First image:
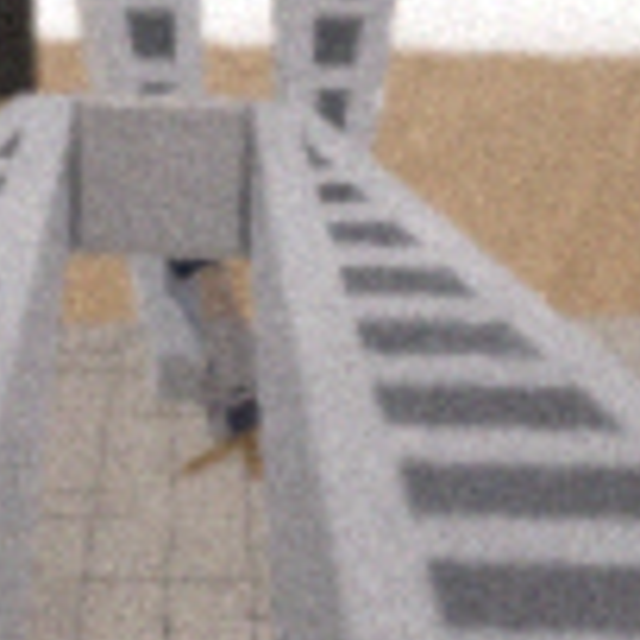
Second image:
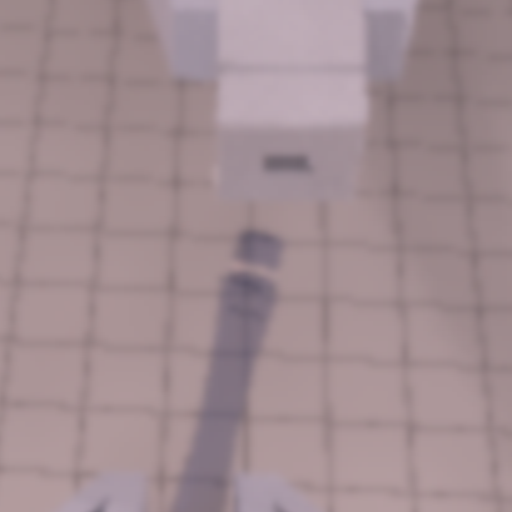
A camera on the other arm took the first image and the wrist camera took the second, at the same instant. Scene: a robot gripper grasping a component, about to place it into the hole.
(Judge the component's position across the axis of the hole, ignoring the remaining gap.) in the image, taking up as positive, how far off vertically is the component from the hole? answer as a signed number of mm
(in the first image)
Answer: -7 mm
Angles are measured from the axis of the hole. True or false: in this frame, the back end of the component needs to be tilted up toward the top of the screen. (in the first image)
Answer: True
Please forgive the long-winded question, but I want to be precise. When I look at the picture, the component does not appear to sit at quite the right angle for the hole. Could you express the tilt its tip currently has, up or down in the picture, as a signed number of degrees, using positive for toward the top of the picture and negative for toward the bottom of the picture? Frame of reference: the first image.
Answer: +27°
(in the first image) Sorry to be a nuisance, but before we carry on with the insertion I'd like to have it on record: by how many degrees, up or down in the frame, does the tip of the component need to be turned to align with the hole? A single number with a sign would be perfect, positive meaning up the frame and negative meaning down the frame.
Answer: -27°
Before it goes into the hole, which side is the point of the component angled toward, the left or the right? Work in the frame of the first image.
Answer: It's angled toward the left.
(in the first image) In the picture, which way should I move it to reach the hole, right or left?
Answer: left
